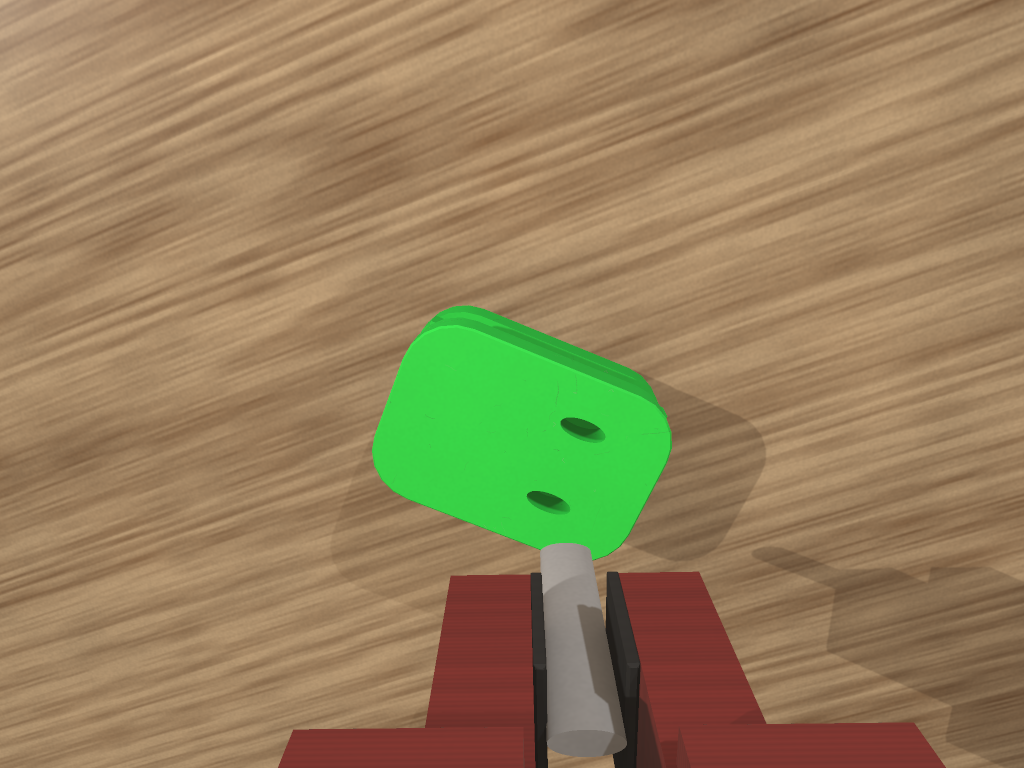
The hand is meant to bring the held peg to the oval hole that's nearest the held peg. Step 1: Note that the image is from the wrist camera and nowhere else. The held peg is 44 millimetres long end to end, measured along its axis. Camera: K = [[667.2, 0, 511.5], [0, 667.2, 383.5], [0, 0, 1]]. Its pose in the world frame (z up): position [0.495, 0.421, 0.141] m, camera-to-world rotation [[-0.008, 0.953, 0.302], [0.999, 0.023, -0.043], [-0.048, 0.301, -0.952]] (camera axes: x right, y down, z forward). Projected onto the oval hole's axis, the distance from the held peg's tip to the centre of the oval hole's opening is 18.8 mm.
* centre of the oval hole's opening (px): [548, 502]
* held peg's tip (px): [565, 552]
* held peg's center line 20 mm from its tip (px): [572, 618]
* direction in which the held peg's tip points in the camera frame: [0.02, -0.23, 0.97]
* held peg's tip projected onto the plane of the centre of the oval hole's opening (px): [562, 501]
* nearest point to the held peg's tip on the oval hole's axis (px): [548, 553]
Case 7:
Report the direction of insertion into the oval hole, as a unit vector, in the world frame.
[0.00, 0.00, -1.00]
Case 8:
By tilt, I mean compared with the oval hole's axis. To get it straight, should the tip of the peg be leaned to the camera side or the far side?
Lean it 4° to the camera side.
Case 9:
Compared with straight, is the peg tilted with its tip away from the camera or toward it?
It's tilted with its tip away from the camera.
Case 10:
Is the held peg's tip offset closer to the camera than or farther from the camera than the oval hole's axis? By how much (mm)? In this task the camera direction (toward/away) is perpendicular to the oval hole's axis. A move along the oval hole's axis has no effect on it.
0.2 mm closer
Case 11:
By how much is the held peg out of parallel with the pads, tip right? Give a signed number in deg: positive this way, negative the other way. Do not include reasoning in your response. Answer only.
1
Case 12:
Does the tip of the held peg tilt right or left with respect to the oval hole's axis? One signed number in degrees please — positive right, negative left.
-2
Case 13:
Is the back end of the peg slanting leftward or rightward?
It slants rightward.
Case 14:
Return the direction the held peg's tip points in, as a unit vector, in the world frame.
[0.07, -0.02, -1.00]
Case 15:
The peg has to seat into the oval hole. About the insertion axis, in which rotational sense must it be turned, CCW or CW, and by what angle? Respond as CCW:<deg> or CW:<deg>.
CW:23
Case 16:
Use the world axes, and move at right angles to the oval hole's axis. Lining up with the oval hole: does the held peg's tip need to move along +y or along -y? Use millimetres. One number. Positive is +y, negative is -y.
-2.9
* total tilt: 4 deg
